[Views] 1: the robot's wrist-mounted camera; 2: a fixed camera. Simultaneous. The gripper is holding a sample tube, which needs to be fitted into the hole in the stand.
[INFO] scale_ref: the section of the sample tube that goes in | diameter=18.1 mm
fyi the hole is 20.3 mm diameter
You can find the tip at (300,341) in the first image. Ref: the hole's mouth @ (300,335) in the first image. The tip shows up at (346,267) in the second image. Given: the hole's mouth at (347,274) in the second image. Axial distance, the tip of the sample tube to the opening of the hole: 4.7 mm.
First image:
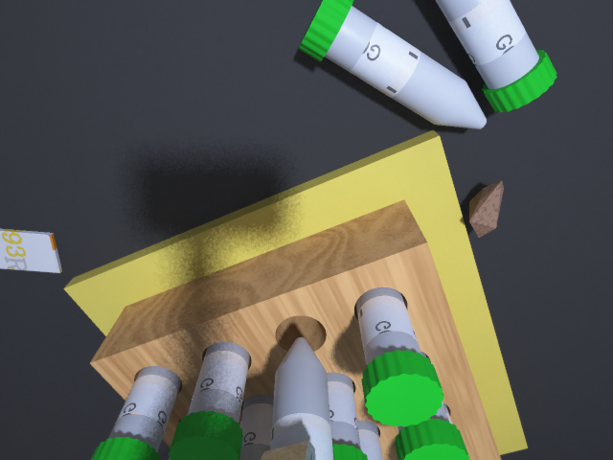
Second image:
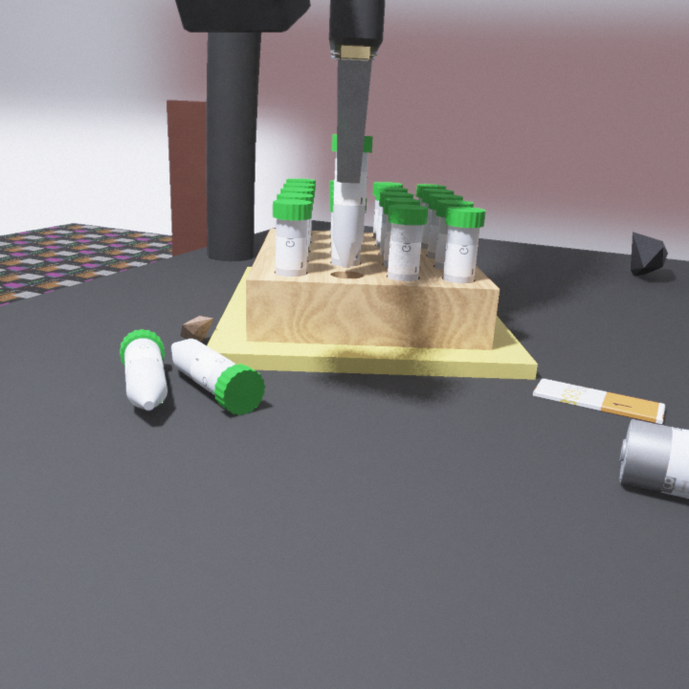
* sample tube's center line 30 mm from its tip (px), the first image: (301,412)
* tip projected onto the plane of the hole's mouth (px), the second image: (346,275)
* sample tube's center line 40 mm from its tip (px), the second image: (349,198)
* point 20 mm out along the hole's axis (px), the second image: (348,241)

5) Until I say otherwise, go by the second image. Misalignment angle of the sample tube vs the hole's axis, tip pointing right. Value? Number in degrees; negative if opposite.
0

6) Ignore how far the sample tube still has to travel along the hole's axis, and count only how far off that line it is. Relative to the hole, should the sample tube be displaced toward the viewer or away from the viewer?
Away from the viewer

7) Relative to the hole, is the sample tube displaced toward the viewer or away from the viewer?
Toward the viewer
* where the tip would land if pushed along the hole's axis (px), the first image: (301,332)
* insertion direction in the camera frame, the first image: [0.00, -0.47, 0.88]

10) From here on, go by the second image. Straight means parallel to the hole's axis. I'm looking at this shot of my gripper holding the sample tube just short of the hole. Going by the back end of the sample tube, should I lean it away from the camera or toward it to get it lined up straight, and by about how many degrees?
Toward the camera, 3°

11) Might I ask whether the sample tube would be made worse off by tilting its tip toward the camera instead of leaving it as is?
Yes
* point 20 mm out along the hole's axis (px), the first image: (300,375)
